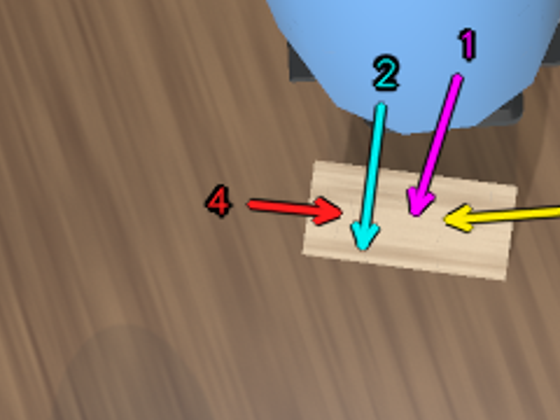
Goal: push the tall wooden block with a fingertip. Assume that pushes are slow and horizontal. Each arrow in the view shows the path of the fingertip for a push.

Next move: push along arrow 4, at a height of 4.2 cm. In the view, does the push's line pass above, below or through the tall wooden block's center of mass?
Through it

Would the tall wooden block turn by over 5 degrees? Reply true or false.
false
